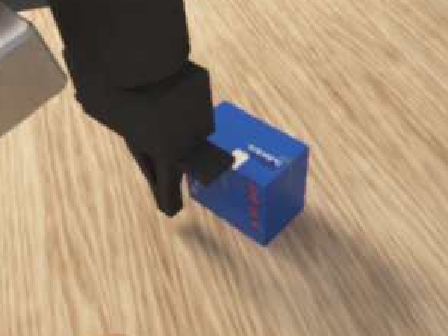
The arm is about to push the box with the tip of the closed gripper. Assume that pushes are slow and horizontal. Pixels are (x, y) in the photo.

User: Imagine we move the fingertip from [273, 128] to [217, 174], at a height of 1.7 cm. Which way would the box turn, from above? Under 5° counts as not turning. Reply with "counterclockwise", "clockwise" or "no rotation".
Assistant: counterclockwise
